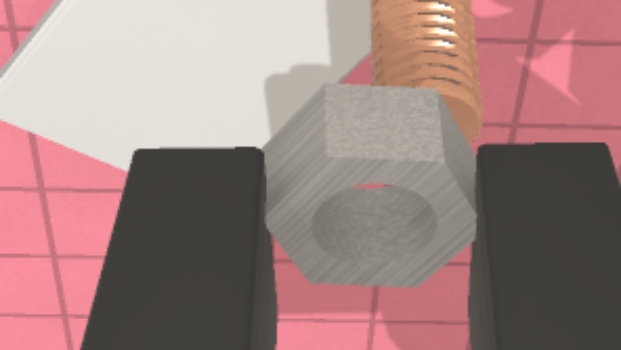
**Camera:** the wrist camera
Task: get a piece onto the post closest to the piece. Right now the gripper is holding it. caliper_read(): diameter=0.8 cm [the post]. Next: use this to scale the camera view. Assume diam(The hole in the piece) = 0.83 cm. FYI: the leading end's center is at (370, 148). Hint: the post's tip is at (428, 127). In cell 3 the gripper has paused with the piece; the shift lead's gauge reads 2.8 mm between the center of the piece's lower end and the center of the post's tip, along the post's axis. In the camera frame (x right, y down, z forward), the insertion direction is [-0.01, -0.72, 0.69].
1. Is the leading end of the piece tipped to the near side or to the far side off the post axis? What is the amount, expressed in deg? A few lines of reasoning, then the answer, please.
Leading end at (370, 148)
10 mm back along its center line: (376, 264)
If it were straight, that would be at (373, 269)
The difference has a component of 5.0 px to the near side
At about 9.04 px/mm, that's 5.0 / 9.04 = 0.6 mm
Its back end leans asin(0.6 / 10) = 3° that way, so its leading end points to the far side
Final answer: far side, 3 degrees
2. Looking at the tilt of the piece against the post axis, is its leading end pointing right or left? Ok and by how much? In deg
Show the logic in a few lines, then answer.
Leading end at (370, 148)
10 mm back along its center line: (376, 264)
If it were straight, that would be at (373, 269)
The difference has a component of 3.2 px right
At about 15.69 px/mm, that's 3.2 / 15.69 = 0.2 mm
Its back end leans asin(0.2 / 10) = 1° that way, so its leading end points left
Final answer: left, 1 degree
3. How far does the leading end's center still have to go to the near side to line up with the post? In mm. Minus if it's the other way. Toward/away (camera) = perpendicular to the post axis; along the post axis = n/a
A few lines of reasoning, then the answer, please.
Leading end at (370, 148), post at (428, 127)
Gap along the axis ≈ 2.8 mm
Pushed straight on, it lands at (369, 117)
Its miss has a component of 12.0 px to the near side
Scale that way ≈ 9.22 px/mm
Offset = 12.0 / 9.22 = 1.3 mm
Final answer: -1.3
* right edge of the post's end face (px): (482, 124)
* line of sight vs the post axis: 50 degrees
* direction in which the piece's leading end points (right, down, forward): [-0.03, -0.68, 0.73]
